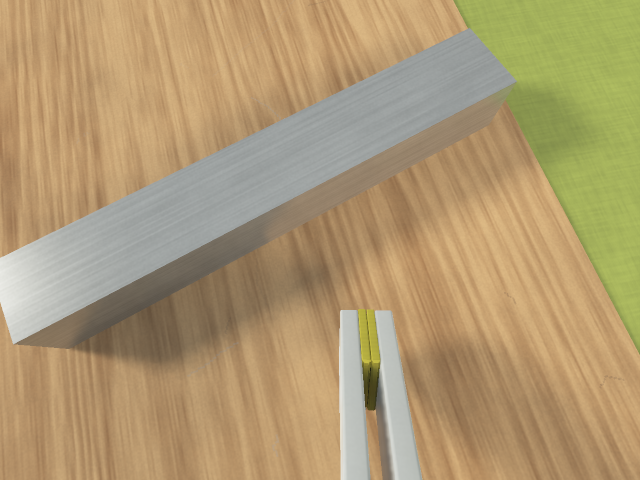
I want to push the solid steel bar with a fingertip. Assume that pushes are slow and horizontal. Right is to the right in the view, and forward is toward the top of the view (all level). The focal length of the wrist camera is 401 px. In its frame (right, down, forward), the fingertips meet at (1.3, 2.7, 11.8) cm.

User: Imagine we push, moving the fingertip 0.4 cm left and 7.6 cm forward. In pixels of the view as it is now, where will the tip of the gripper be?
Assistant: (345, 112)

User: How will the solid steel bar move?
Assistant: It slides, and turns counterclockwise by about 20° (seen from above).

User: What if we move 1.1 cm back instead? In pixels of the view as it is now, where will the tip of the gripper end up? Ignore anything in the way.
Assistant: (365, 371)

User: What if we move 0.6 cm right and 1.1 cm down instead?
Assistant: (379, 336)

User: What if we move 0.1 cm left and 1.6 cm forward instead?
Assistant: (358, 278)

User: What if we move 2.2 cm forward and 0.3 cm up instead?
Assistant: (362, 259)
